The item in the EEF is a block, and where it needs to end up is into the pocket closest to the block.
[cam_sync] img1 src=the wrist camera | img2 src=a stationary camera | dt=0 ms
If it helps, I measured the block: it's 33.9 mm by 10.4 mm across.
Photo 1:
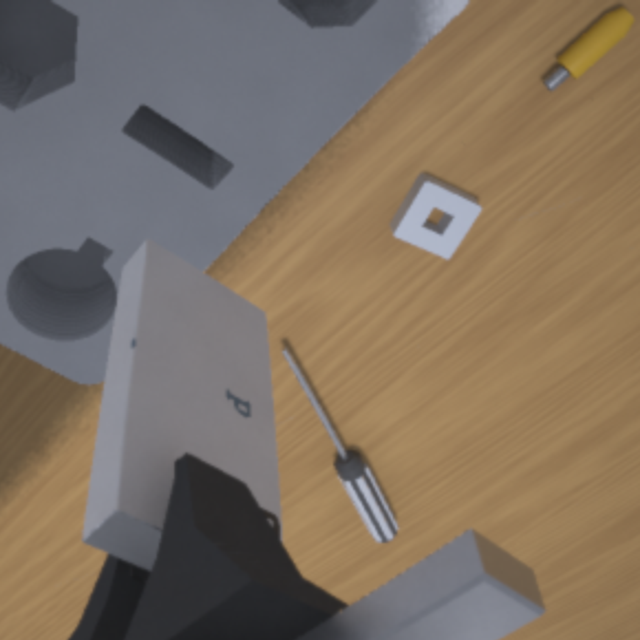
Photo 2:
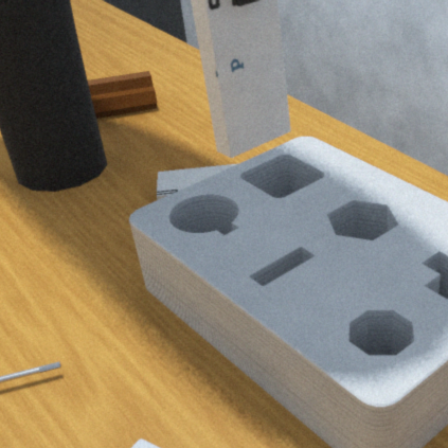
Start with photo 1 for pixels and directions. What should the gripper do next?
Swing the block's rear end 2° toward the camera, pivoting on its leading end. Shift the block 4 mm left and 6 mm toward the camera. Then push it straight in.

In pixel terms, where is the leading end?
(196, 290)

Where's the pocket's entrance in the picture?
(178, 147)

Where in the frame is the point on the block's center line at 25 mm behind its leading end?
(193, 360)

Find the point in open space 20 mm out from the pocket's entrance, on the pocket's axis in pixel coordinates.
(178, 173)

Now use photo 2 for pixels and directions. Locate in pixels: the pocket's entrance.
(282, 265)

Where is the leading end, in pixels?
(254, 141)

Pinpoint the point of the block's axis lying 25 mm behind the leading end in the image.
(247, 86)

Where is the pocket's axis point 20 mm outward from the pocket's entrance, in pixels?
(279, 233)

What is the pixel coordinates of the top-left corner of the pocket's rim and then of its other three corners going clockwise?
(248, 276), (300, 246), (315, 255), (262, 286)

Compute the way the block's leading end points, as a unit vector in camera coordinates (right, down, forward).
[0.05, 0.81, 0.58]

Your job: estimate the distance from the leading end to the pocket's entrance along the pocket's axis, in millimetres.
72

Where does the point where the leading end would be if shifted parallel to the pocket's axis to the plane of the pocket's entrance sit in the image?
(268, 270)

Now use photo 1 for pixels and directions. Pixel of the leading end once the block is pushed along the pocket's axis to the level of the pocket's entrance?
(193, 166)
